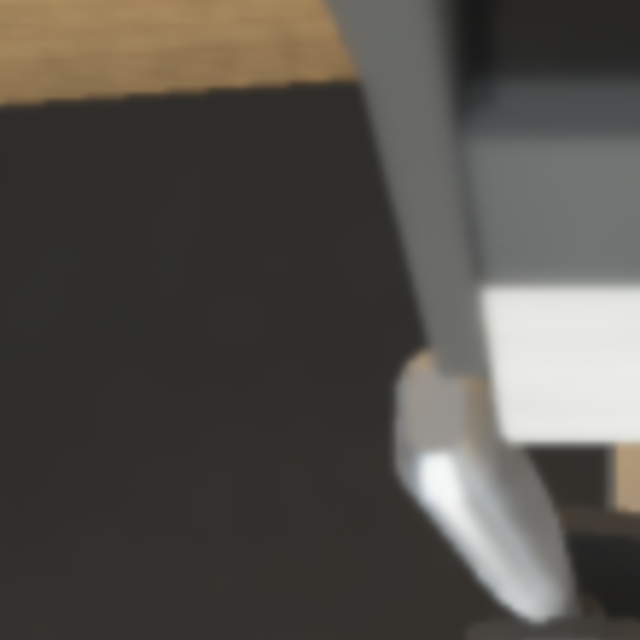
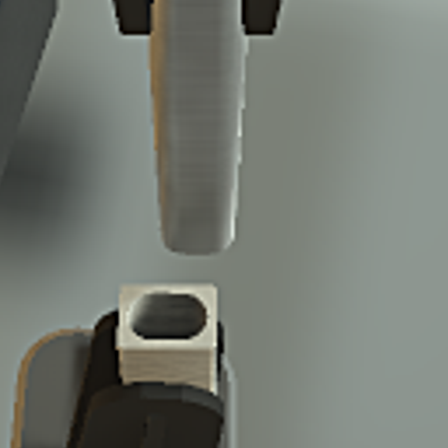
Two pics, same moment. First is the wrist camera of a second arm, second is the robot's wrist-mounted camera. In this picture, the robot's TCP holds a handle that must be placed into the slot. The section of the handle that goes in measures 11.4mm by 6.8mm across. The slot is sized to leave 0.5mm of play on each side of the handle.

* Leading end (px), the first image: (436, 411)
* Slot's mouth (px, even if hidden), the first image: (581, 331)
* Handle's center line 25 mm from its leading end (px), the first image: (479, 479)
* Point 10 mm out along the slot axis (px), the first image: (581, 367)
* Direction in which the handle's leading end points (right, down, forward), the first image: [-0.07, -0.17, -0.98]
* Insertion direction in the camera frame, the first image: [0.00, -0.17, -0.98]
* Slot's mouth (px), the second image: (167, 316)
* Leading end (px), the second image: (197, 242)
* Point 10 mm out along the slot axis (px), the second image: (166, 289)
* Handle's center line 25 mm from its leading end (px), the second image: (197, 174)
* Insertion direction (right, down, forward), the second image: [-0.02, 0.53, 0.85]
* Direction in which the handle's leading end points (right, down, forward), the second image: [-0.02, 0.46, 0.89]
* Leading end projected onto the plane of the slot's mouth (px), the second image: (197, 256)
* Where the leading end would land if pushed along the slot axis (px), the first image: (431, 394)
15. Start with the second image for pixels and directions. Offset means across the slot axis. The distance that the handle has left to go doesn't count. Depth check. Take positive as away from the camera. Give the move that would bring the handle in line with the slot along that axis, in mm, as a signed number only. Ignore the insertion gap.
-10.1
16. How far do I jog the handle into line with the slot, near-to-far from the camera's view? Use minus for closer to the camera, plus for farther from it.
-10.1 mm
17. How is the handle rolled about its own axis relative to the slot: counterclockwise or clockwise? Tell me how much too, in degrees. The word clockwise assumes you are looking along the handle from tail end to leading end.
1° counterclockwise
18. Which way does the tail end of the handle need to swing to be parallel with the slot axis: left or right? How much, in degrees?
0°
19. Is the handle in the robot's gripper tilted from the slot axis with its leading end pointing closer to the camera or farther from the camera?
Farther
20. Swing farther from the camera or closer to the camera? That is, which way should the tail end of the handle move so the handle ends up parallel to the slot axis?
Farther
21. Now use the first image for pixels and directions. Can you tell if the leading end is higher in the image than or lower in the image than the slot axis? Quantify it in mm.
4.4 mm lower
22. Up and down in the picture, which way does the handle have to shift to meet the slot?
Up
